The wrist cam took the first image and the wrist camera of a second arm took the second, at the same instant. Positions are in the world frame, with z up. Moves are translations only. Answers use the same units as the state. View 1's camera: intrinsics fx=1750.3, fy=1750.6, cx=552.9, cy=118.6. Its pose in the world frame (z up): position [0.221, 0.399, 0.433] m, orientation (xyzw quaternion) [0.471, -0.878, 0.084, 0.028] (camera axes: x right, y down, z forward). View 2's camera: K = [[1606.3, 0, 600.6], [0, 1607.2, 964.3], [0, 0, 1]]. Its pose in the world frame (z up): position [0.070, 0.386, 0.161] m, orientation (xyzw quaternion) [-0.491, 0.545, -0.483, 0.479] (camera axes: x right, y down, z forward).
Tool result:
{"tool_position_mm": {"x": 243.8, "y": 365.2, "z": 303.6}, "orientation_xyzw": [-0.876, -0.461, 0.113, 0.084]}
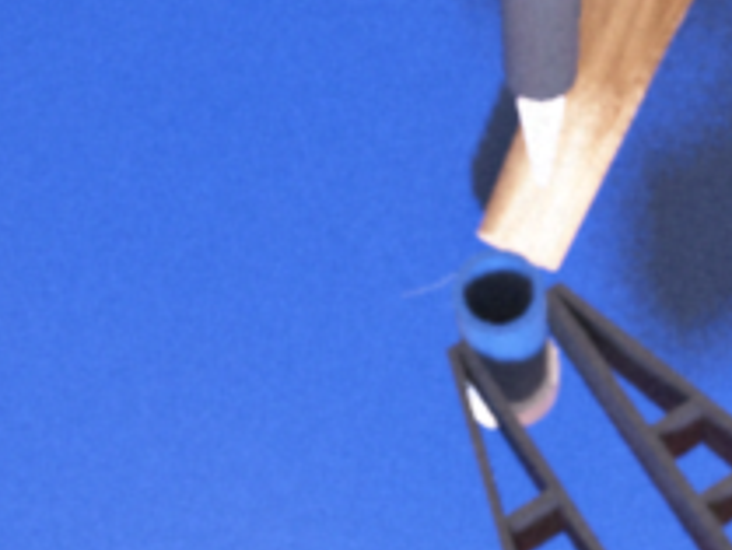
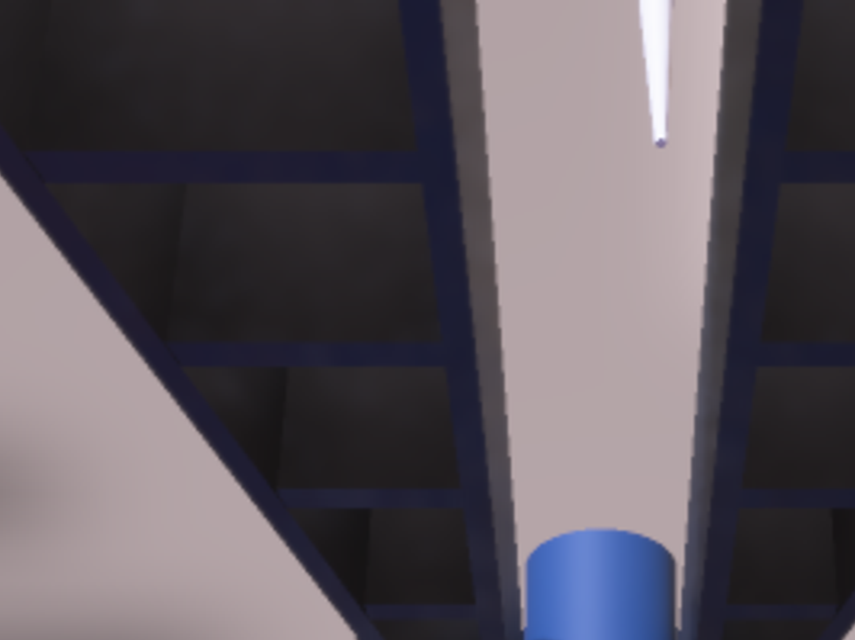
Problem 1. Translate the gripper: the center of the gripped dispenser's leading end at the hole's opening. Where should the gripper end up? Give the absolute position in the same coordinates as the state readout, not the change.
{"x": 234.3, "y": 373.2, "z": 263.9}
